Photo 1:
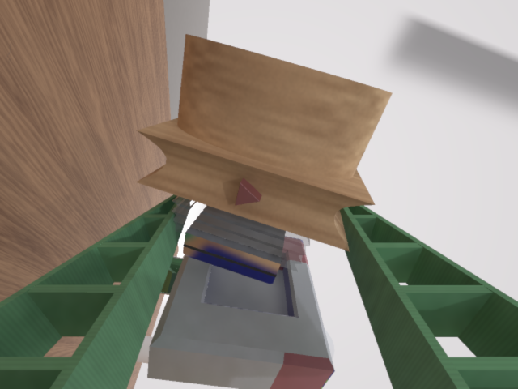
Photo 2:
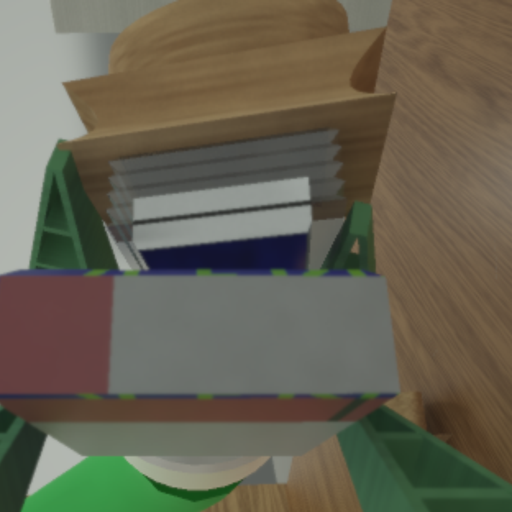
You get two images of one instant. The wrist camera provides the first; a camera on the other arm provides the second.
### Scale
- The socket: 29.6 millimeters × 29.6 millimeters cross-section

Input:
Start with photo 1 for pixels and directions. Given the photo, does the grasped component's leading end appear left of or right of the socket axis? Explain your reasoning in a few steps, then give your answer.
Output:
Tip at [238, 242], socket at [252, 271]
Gap along the axis ≈ 10.3 mm
Pushed straight in, it lands at [233, 263]
Its miss has a component of 20.6 px left
Scale that way ≈ 2.67 px/mm
Offset = 20.6 / 2.67 = 7.7 mm
Final answer: left

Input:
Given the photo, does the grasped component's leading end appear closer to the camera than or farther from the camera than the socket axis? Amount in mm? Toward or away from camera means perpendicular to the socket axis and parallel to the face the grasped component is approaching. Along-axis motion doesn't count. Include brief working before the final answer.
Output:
Photo 1: tip at [238, 242], socket at [252, 271]
Photo 2: tip at [230, 281], socket at [190, 338]
Let g be the gap along the axis, d the offset away from photo 1's camera, and s the offset to the right in photo 1
s ≈ -7.7 mm
In photo 1 it looks 7.9 mm out along the axis: 0.7 g + 0.71 d + 0.04 s = 7.9
In photo 2 it looks 10.5 mm out along the axis: 0.93 g + 0.36 d - 0.06 s = 10.5
Solving: g = 10.2 mm, d = 1.5 mm
Final answer: farther, 1.5 mm

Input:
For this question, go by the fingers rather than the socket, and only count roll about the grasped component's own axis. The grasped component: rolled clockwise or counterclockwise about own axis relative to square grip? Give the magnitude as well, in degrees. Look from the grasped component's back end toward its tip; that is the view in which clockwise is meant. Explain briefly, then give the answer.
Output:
Across its tip, its midline runs from [202, 230] to [275, 254]
Square in the fingers, that would run from [200, 234] to [275, 249]
So it's rolled about 11° clockwise
Final answer: clockwise, 11 degrees

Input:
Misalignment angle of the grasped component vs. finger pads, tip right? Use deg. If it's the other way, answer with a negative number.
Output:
-14

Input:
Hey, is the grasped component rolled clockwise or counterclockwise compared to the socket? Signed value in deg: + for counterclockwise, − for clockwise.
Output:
-11

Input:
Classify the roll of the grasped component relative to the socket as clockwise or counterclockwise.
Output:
clockwise

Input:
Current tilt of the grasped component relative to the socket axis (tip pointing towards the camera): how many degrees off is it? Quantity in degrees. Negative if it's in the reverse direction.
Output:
0

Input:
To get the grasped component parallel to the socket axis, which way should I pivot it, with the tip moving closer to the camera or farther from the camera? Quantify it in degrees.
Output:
0 degrees
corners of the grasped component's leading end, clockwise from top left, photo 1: [215, 211], [279, 232], [269, 284], [185, 255]
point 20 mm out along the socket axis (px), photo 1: [265, 229]
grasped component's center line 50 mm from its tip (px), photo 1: [277, 98]
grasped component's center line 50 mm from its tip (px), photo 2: [225, 73]
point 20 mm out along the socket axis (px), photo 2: [190, 243]
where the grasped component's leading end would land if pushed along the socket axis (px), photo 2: [231, 332]

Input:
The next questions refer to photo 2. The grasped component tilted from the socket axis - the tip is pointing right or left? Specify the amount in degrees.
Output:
0 degrees
